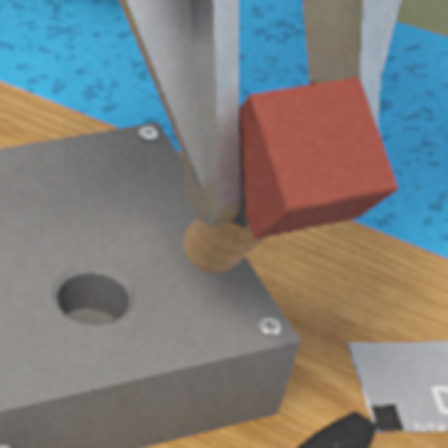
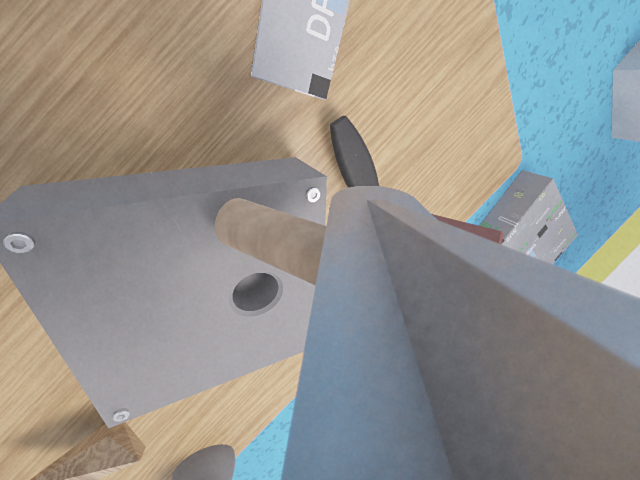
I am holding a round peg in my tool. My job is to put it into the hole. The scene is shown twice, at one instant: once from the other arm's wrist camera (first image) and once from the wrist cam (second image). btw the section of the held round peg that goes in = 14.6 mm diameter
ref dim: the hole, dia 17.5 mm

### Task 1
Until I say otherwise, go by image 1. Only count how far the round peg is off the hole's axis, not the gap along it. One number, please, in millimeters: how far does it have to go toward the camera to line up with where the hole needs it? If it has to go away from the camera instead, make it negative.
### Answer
+20 mm

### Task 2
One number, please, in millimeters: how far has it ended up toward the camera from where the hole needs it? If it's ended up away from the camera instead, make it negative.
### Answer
-20 mm

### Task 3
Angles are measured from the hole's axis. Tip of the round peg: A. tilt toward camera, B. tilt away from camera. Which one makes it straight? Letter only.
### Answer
A

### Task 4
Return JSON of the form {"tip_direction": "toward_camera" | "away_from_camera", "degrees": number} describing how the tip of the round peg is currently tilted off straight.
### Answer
{"tip_direction": "away_from_camera", "degrees": 26}

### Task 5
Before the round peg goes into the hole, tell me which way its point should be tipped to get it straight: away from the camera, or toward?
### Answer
Toward

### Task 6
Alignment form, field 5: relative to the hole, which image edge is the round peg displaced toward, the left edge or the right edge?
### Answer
Right edge

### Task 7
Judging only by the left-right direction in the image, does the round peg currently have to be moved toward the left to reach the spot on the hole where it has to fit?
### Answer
Yes

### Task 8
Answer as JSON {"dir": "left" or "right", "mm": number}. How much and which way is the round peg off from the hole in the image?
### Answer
{"dir": "right", "mm": 26}

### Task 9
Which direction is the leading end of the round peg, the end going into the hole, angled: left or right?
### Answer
left

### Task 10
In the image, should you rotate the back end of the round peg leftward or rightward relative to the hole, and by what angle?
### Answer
Leftward, 14°
